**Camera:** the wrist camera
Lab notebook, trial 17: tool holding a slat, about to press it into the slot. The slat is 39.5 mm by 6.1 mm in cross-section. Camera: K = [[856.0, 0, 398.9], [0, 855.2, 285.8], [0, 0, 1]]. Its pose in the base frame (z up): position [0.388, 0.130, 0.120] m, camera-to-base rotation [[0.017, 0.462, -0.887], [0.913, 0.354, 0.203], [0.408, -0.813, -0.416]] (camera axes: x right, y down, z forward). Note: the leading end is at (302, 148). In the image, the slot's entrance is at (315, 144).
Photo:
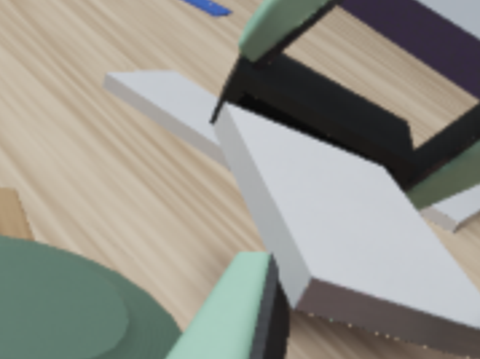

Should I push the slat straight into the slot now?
Not yet. Swing the slat's tail end 17.2 degrees left, pivoting on its leading end. Shift the slat 2.9 mm right and 5.4 mm farther from the camera. Then push it straight in.
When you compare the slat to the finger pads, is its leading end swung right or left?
left
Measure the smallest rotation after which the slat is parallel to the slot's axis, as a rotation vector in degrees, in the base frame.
[-1, 3, -17]
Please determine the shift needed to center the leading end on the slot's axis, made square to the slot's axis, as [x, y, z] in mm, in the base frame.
[-0.4, 4.3, -4.3]
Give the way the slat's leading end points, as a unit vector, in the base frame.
[-0.94, -0.35, -0.03]
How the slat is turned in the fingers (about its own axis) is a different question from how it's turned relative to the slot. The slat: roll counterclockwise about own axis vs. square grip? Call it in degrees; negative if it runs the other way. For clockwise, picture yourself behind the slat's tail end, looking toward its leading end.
-31.1
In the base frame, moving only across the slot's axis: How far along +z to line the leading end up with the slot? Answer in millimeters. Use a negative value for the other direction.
-4.3
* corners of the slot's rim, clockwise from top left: (244, 91), (395, 171), (381, 193), (231, 116)
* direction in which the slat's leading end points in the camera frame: [-0.34, -0.53, 0.77]
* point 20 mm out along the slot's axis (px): (312, 178)
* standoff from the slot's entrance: 17.0 mm
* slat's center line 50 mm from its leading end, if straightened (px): (289, 259)
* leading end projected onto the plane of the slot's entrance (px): (305, 121)
